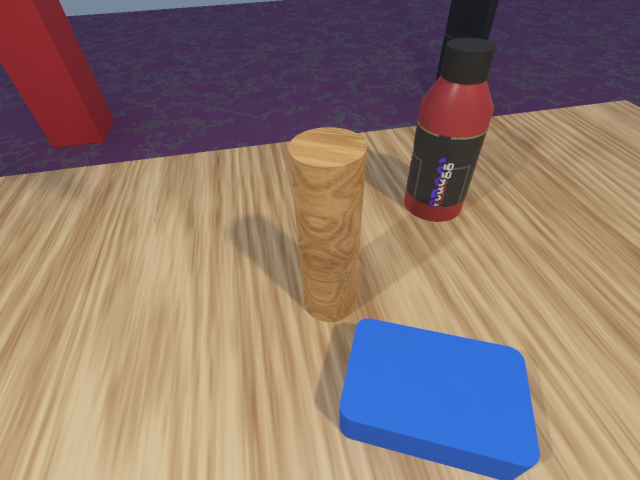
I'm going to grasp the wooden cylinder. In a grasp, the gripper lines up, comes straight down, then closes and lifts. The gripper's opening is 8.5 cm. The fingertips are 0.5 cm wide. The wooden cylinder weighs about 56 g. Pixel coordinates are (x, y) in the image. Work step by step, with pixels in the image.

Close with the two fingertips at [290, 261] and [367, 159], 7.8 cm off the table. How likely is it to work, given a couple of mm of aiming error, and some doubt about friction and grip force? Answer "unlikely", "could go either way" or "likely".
Way in: clear.
The fingers overlap it by 3.1 cm from their tips.
Width at the pads: 3.3 cm
Once gripped, the pads press on it head-on.
Weight: about 56 g
Center of mass: [328, 238], 0.3 cm horizontally from the middle of where it's gripped
The pads can hold that.
Answer: likely
